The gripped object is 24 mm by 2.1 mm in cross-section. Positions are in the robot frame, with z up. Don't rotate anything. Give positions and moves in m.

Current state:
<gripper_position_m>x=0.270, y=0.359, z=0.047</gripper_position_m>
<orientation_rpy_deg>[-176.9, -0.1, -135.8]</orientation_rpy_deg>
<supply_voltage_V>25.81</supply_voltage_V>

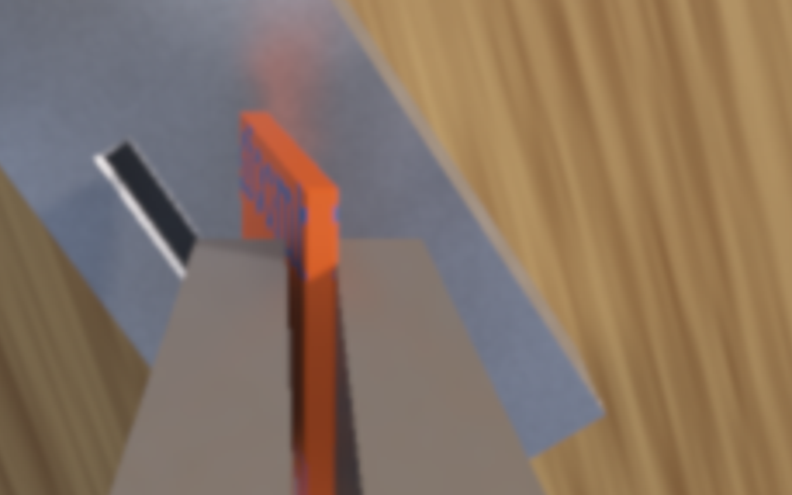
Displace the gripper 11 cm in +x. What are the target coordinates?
x=0.380, y=0.359, z=0.047
